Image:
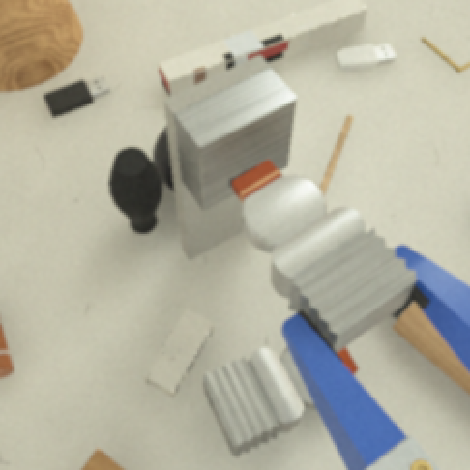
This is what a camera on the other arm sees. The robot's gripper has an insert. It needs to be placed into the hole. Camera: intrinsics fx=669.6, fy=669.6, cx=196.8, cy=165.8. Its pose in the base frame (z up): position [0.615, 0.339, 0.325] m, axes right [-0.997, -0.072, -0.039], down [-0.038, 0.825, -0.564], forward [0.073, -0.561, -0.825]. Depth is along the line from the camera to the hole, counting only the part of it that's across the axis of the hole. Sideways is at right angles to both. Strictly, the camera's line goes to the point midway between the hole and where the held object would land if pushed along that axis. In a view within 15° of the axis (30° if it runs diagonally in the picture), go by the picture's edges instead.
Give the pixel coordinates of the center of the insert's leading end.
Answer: (250, 173)

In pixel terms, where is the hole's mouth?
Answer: (247, 174)

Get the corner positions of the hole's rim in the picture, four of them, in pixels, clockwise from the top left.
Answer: (229, 179), (265, 160), (264, 169), (229, 187)

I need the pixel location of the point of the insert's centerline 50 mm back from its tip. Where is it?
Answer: (336, 276)

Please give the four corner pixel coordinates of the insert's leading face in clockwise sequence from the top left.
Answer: (232, 180), (267, 159), (267, 167), (232, 188)

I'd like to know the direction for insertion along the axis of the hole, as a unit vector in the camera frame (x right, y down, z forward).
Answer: [-0.50, -0.70, 0.50]

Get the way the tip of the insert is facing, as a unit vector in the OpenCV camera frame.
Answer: [-0.54, -0.69, 0.48]

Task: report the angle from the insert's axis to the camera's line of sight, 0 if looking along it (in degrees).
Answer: 65 degrees

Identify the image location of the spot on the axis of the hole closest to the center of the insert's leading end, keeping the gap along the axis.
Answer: (267, 200)

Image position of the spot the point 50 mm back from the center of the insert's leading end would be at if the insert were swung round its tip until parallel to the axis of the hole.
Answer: (331, 279)

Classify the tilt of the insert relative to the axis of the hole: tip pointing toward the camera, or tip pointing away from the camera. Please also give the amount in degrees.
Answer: Toward, 2 degrees

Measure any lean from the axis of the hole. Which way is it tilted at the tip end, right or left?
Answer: left

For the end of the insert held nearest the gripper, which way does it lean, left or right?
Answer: right

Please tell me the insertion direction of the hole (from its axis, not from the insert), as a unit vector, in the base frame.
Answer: [0.57, -0.82, 0.00]

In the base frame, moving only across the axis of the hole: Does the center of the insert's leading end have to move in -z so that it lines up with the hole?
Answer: Yes

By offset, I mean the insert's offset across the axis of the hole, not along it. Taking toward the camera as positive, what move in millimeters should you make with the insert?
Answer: -28.0 mm

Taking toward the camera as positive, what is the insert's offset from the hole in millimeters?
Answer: 28.0 mm
